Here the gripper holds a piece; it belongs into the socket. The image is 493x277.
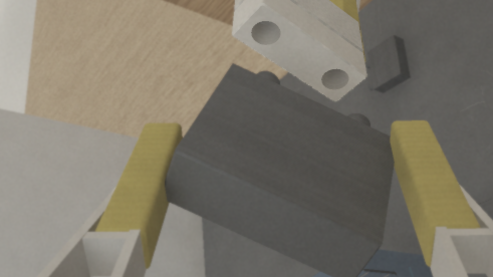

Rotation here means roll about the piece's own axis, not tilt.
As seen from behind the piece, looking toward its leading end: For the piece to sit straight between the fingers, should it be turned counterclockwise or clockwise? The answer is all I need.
counterclockwise

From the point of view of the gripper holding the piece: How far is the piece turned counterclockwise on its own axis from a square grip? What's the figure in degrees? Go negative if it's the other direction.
-21

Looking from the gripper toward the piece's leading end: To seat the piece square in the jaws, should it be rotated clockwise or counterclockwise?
counterclockwise
